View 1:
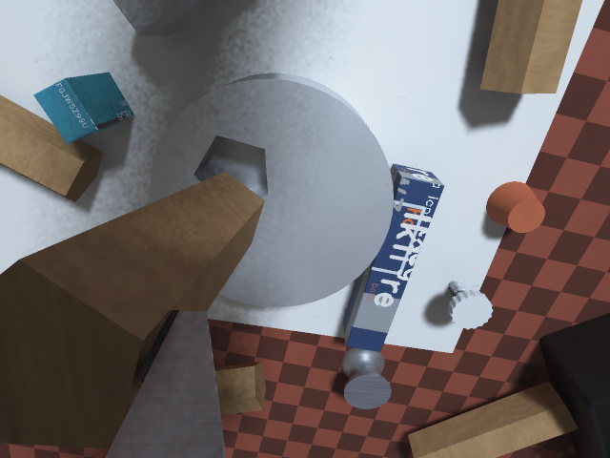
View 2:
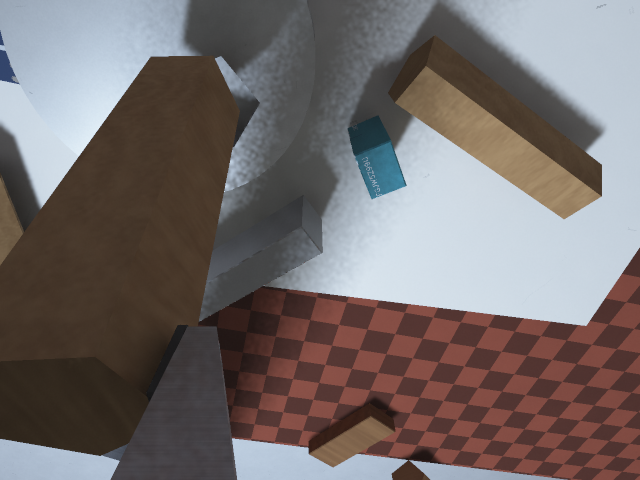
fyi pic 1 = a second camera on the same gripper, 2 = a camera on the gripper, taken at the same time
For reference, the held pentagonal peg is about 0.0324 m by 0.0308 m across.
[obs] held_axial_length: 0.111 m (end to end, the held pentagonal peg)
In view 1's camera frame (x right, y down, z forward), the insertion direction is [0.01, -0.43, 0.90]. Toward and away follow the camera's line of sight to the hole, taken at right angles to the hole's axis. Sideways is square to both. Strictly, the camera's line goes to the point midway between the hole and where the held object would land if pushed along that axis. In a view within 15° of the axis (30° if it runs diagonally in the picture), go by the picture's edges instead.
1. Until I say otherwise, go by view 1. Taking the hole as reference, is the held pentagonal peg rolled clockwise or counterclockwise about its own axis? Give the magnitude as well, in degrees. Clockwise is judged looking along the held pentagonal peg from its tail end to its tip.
clockwise, 20°
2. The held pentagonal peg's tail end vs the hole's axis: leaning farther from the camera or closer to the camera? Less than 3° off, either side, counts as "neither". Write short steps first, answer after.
If it were straight, the held pentagonal peg would be seen about 26° from end-on
It's seen about 19° from end-on
Its tail end leans 26 - 19 = 7° closer to the camera, so its tip points farther from the camera
Answer: closer
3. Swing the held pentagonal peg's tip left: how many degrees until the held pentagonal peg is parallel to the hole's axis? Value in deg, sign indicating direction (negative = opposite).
8
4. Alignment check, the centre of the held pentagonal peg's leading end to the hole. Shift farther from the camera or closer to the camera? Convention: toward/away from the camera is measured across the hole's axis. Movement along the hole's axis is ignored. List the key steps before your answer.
View 1: tip at (227, 211), hole at (233, 173)
View 2: tip at (190, 97), hole at (213, 104)
Let g be the gap along the axis, d the offset away from view 1's camera, and s the offset to the right in view 1
s ≈ 5.5 mm
In view 1 it looks 15.3 mm out along the axis: 0.35 g + 0.94 d - 0.04 s = 15.3
In view 2 it looks 3.4 mm out along the axis: 0.32 g - 0.92 d + 0.24 s = 3.4
Solving: g = 26.1 mm, d = 6.8 mm
Answer: closer
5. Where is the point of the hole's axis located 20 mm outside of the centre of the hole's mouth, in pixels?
(225, 187)
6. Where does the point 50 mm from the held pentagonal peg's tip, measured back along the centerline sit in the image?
(185, 246)
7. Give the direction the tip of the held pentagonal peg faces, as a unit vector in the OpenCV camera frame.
[0.06, -0.25, 0.97]
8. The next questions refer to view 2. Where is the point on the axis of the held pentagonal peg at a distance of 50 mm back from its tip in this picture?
(157, 178)
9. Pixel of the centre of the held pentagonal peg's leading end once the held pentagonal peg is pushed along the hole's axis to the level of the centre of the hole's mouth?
(207, 82)
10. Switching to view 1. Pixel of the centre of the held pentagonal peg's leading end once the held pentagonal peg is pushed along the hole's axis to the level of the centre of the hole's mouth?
(237, 190)
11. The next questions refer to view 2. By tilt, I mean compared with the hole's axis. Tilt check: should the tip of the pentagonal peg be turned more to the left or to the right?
right
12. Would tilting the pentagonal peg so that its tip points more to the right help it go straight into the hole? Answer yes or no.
yes
